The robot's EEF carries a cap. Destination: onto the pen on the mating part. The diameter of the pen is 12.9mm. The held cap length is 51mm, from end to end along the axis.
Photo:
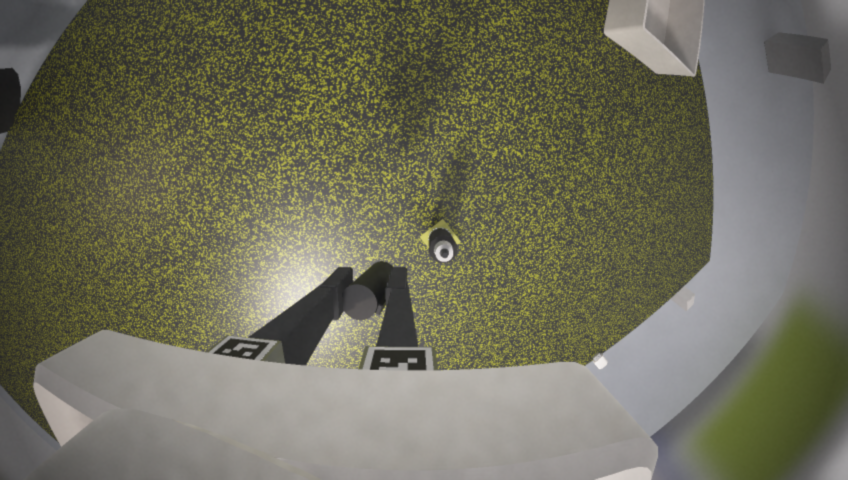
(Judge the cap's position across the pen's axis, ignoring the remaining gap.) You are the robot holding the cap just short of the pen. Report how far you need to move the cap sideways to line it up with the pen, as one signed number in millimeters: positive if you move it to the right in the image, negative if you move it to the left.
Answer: +38.5 mm

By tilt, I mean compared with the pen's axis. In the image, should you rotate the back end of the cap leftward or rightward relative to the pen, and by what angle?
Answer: Rightward, 4.8°

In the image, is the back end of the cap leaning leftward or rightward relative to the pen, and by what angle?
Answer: Leftward, 4.8°

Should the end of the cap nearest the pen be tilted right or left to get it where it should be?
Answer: left

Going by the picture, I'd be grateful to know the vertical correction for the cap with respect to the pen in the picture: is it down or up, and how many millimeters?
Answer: Up, 10.1 mm

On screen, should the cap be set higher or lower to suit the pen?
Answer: higher
